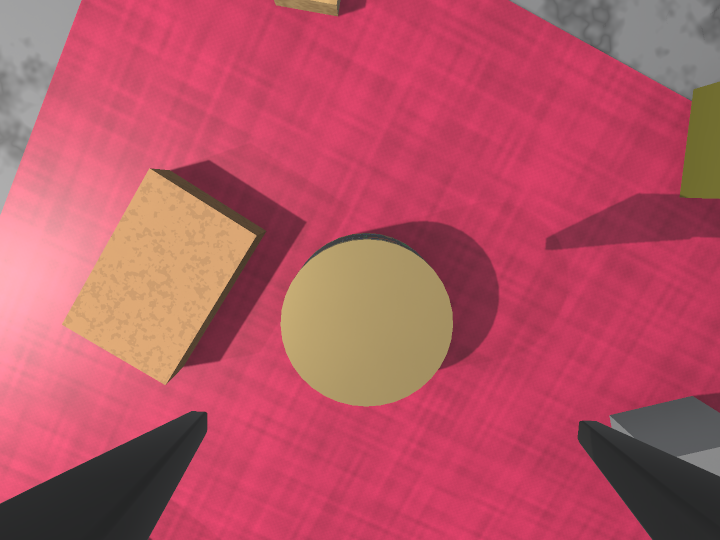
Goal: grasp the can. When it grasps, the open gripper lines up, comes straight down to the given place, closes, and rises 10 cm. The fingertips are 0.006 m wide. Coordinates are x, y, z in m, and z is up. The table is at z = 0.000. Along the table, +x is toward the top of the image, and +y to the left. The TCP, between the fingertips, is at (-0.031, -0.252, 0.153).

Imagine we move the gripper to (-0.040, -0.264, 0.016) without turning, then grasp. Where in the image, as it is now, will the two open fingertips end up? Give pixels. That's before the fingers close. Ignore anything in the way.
(310, 315) and (486, 320)

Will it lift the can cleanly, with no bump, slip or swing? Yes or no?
No

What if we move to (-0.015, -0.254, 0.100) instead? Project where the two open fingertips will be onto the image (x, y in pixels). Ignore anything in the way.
(258, 307) and (523, 314)

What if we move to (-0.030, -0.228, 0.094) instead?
(193, 343) and (446, 349)

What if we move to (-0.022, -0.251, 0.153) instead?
(203, 386) and (578, 395)

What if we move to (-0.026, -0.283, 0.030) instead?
(344, 295) and (532, 300)
